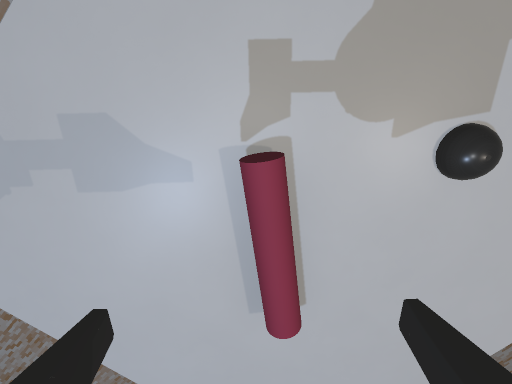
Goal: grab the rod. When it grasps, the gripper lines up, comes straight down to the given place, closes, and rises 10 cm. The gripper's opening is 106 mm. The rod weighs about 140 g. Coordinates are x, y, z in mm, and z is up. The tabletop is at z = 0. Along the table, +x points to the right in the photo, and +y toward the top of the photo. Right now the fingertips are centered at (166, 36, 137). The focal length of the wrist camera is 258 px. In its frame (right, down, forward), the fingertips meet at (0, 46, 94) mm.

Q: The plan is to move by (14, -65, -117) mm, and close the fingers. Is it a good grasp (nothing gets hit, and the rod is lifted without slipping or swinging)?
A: Yes.
